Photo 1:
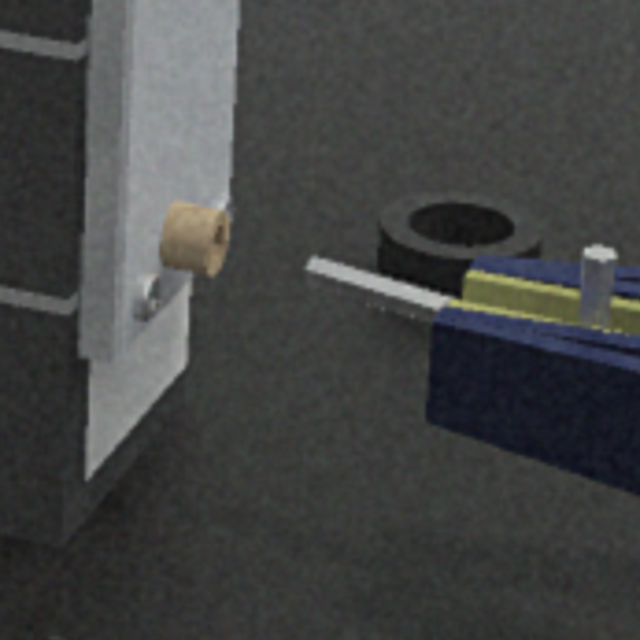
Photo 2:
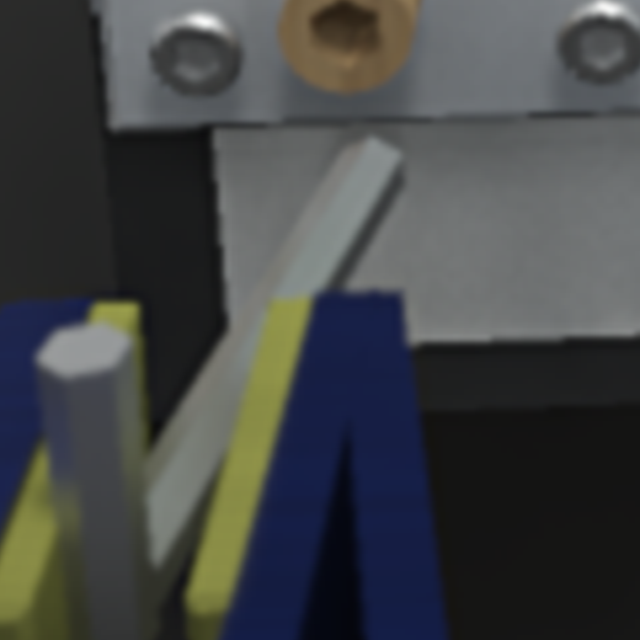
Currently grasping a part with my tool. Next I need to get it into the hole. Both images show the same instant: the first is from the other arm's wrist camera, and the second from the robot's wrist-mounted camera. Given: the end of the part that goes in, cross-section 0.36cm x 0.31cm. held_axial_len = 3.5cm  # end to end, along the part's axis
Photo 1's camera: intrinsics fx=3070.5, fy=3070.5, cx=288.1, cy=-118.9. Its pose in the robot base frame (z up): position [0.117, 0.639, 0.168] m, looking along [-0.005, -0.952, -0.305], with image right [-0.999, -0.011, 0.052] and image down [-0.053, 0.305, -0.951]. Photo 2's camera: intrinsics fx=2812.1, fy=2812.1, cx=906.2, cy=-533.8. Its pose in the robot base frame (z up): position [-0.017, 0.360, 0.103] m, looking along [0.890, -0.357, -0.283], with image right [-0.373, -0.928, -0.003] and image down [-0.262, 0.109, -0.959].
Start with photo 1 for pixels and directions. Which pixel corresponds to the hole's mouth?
[217, 243]
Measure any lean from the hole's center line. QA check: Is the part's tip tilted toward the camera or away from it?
The tip is tilted 10° away from the camera.
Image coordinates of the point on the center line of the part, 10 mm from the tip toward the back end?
[392, 296]
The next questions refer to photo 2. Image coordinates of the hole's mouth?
[345, 32]
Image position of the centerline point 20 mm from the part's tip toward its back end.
[230, 403]
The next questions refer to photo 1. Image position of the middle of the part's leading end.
[310, 271]
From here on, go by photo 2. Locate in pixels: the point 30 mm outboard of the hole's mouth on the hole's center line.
[254, 360]
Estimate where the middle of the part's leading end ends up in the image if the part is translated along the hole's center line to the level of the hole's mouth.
[397, 71]
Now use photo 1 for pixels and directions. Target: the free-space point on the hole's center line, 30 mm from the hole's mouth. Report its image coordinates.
[487, 295]
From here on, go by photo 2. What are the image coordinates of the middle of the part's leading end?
[375, 165]
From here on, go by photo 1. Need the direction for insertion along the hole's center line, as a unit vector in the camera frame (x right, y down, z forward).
[-0.94, -0.15, 0.30]
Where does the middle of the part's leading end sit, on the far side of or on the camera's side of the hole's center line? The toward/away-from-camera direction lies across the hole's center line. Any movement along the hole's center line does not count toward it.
far side
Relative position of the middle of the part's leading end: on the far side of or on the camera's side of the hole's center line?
far side
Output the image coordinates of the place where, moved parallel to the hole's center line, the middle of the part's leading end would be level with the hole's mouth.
[225, 254]
